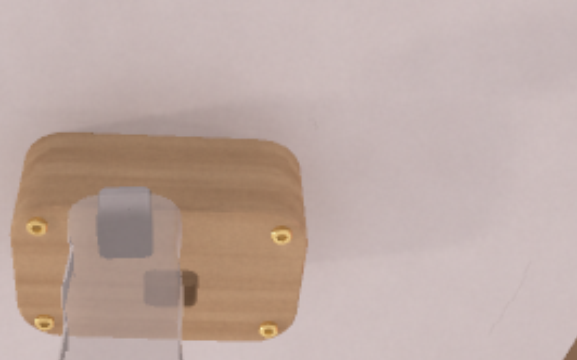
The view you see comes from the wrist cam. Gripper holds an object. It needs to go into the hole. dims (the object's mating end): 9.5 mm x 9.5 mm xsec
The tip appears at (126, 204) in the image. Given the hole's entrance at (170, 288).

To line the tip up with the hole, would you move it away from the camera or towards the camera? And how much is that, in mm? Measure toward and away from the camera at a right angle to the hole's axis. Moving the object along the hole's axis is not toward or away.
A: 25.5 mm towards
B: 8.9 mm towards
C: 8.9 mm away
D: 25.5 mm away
D
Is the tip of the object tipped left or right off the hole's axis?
Left
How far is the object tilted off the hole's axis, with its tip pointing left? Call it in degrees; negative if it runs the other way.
2
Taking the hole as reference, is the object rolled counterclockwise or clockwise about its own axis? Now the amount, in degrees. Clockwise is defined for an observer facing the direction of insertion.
3° counterclockwise
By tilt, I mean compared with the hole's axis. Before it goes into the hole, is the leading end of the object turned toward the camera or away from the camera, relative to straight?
toward
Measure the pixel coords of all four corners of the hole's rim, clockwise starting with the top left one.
(143, 269), (199, 270), (196, 307), (143, 305)
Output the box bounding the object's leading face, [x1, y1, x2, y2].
[99, 186, 152, 222]
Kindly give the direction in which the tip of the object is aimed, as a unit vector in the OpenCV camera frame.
[-0.04, -0.69, 0.72]
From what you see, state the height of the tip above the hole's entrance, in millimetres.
3.3
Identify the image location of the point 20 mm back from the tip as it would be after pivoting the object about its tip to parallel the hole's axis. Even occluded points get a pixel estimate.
(119, 286)
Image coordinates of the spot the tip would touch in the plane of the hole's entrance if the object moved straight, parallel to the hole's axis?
(127, 192)
